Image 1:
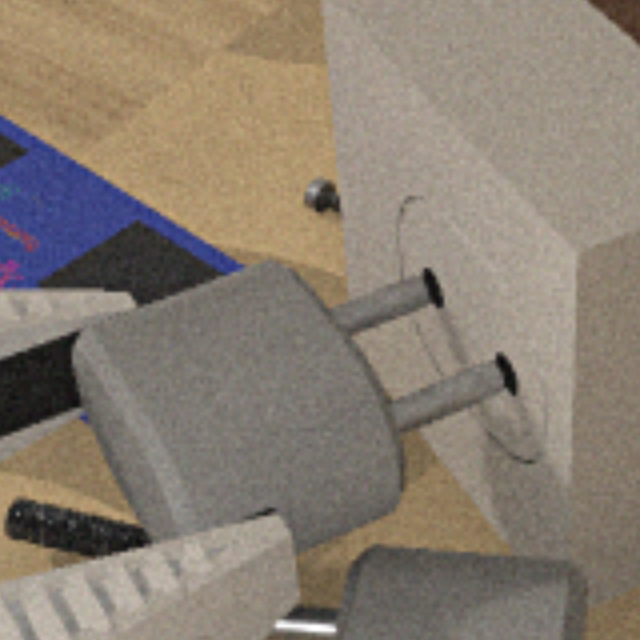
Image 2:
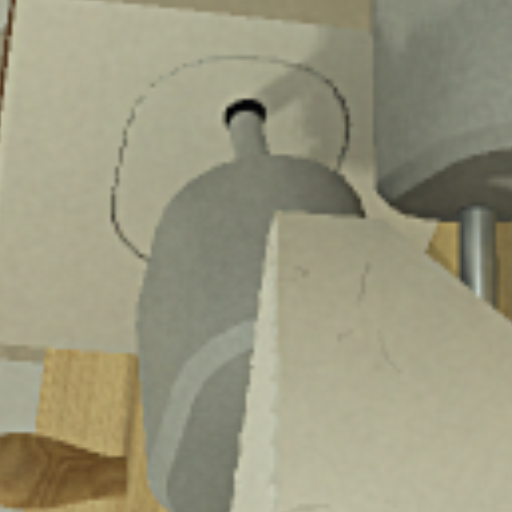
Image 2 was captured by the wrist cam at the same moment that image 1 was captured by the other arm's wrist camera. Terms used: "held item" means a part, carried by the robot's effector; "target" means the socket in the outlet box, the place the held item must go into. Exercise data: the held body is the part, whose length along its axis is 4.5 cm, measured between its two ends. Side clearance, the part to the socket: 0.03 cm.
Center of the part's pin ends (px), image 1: (460, 331)
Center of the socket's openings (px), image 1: (468, 329)
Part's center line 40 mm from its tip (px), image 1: (170, 448)
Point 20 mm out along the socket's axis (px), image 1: (328, 386)
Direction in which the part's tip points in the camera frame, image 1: [0.86, -0.37, 0.34]
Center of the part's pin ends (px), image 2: (228, 179)
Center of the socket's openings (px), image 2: (229, 173)
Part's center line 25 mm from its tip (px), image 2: (254, 310)
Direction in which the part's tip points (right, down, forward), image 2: [0.00, -0.54, 0.84]
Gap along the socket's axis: 1.1 mm
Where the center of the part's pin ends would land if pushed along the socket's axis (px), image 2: (227, 173)
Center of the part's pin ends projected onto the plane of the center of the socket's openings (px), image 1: (468, 328)
